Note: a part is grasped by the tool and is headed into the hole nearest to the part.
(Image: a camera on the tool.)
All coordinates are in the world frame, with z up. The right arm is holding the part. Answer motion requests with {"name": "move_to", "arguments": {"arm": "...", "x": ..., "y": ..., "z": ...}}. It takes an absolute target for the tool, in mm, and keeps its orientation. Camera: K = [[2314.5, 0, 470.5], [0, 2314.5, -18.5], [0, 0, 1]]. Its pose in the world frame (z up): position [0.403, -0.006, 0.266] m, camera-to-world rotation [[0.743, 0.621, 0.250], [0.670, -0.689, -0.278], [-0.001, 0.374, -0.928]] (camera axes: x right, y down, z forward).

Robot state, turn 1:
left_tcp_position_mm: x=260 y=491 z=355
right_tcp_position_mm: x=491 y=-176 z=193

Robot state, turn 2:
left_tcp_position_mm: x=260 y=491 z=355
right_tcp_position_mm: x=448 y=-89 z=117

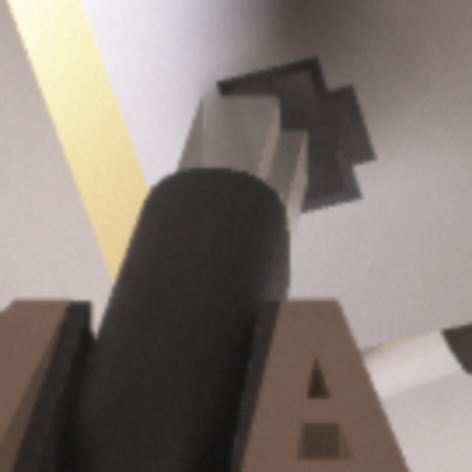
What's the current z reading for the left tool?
355 mm

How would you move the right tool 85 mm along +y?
{"name": "move_to", "arguments": {"arm": "right", "x": 448, "y": -4, "z": 117}}

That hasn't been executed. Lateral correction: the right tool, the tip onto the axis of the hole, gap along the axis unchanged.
{"name": "move_to", "arguments": {"arm": "right", "x": 450, "y": -86, "z": 117}}

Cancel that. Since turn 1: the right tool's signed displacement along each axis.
x=-43 y=87 z=-76
